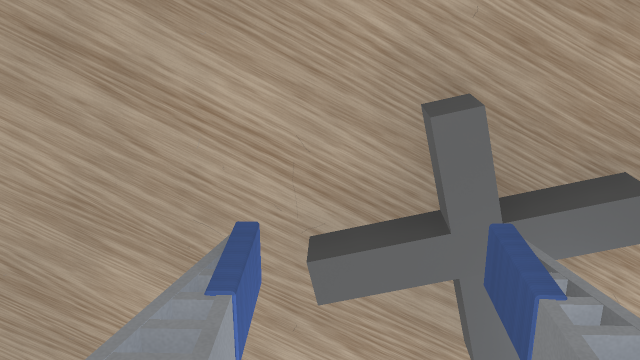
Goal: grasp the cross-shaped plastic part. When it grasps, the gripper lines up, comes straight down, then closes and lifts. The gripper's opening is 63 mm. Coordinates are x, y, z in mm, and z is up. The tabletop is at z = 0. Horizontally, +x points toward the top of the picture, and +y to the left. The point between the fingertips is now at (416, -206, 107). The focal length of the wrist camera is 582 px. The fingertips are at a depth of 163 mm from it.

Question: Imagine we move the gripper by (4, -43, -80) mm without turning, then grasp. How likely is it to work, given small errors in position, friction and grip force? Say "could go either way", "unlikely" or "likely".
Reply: could go either way
